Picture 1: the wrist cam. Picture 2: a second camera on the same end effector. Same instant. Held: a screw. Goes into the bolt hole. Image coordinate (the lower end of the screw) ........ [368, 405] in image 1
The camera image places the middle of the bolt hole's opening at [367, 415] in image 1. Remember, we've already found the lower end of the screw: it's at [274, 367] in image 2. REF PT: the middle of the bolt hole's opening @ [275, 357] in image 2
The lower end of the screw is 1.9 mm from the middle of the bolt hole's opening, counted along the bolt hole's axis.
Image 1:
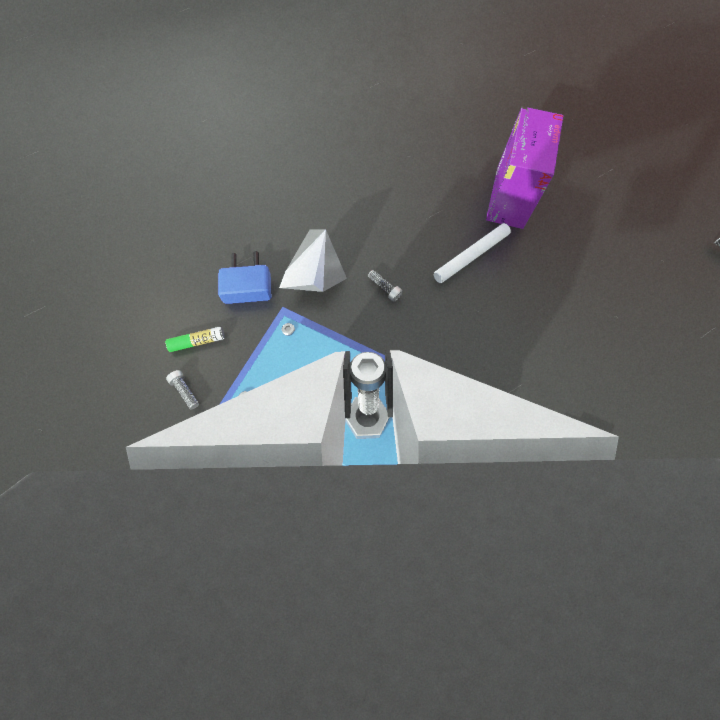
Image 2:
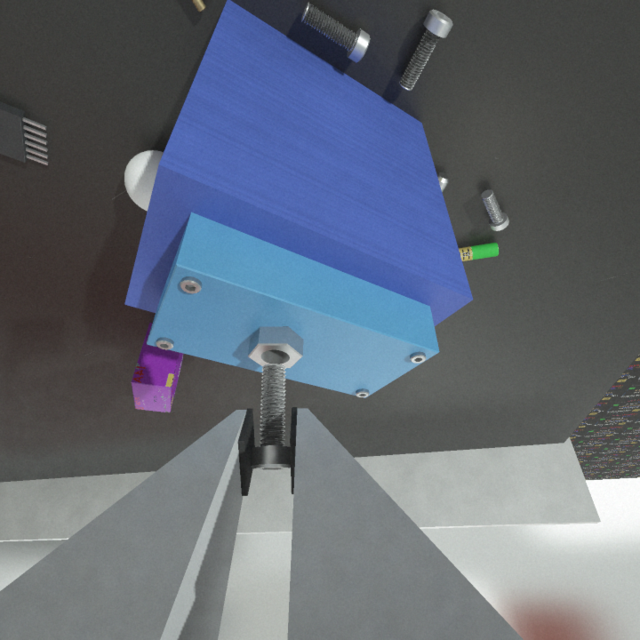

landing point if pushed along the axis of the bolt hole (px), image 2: [274, 362]
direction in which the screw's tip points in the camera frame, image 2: [-0.03, -0.90, 0.43]
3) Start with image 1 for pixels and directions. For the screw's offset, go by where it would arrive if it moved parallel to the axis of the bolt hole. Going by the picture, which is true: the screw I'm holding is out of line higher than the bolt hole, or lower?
higher
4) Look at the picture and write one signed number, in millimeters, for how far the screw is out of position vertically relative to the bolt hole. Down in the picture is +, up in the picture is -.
-3.3 mm
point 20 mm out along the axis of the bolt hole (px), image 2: [270, 415]
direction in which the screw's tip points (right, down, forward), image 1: [0.03, 0.50, 0.86]
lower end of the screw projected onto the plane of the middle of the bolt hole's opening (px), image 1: [368, 407]
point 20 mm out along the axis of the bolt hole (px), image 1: [368, 402]
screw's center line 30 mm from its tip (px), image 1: [367, 369]
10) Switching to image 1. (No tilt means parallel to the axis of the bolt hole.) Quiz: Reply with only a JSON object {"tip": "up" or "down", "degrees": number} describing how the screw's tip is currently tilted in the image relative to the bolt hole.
{"tip": "down", "degrees": 9}
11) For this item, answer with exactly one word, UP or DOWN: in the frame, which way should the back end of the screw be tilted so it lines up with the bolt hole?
DOWN
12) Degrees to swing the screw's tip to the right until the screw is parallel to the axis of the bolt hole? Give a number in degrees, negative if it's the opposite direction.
-2
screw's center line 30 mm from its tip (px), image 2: [271, 462]
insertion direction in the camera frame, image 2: [0.00, -0.82, 0.58]
